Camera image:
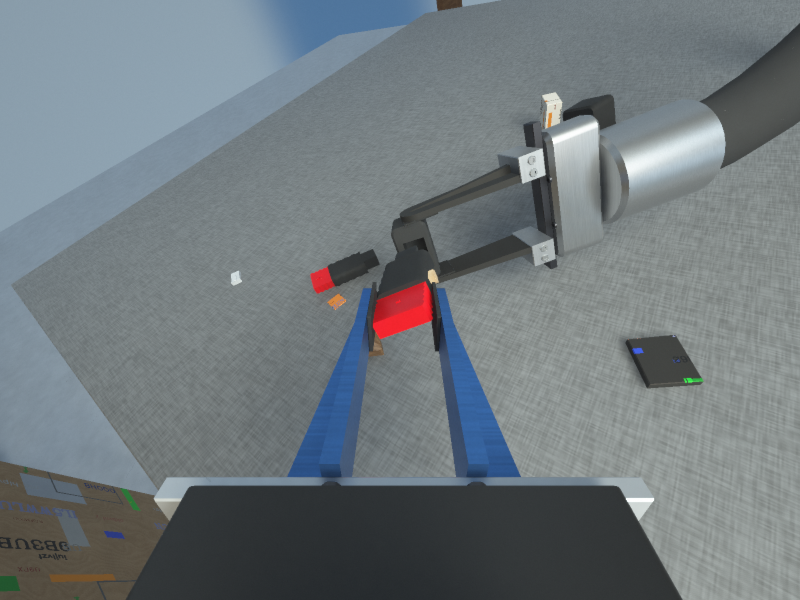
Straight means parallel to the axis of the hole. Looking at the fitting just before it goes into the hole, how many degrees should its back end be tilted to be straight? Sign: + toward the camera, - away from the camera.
-2°

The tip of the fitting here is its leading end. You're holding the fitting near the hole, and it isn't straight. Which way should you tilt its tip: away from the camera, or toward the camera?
toward

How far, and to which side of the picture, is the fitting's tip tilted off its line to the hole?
3° to the right

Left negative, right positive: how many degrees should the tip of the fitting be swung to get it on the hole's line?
-3°

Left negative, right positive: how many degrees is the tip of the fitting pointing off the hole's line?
3°

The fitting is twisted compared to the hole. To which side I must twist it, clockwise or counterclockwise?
Clockwise

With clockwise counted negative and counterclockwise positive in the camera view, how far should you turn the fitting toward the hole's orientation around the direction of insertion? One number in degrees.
-7°

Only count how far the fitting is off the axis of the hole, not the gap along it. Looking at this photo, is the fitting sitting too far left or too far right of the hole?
It's sitting too far left.

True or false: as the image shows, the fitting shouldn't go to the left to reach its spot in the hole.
True

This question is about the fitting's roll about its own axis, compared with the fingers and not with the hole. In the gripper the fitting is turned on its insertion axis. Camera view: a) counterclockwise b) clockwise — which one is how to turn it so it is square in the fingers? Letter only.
b

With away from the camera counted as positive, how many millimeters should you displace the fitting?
3.3 mm

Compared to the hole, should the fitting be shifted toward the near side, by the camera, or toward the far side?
Toward the far side, 3.3 mm.
